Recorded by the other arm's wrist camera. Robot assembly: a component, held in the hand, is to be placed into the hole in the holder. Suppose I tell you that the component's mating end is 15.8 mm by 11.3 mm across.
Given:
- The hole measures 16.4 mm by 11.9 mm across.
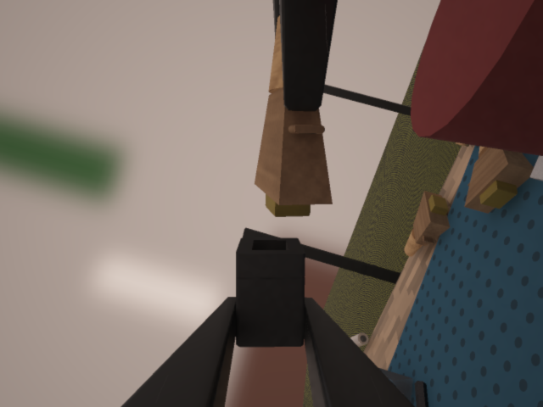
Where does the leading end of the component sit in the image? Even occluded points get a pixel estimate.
(286, 211)

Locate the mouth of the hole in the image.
(270, 244)

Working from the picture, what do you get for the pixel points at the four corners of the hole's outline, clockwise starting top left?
(253, 240), (285, 240), (288, 250), (251, 250)

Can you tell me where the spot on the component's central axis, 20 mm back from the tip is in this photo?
(288, 150)

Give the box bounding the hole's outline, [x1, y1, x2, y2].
[251, 240, 288, 250]

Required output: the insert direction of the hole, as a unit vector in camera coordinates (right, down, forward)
[-0.01, 1.00, 0.09]

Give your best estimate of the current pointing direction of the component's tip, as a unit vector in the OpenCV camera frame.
[-0.02, 0.98, 0.19]

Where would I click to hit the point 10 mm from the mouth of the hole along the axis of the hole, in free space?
(270, 216)

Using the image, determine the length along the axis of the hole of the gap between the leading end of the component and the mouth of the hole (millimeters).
12

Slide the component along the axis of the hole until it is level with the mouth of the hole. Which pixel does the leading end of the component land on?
(286, 247)

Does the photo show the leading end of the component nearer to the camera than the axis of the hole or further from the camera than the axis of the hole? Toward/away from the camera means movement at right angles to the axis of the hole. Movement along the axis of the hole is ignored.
Nearer

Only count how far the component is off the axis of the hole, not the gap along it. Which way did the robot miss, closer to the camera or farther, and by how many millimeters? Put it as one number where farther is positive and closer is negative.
-3 mm

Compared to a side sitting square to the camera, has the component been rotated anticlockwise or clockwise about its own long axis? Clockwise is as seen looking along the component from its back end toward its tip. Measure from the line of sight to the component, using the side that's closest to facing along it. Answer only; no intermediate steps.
Anticlockwise

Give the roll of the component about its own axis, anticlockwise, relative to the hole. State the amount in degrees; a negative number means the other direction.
10.7

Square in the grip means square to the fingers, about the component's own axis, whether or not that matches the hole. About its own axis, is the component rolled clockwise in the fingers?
No

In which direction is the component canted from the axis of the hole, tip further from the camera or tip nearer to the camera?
Further

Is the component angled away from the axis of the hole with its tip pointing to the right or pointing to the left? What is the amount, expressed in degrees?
1.0° left
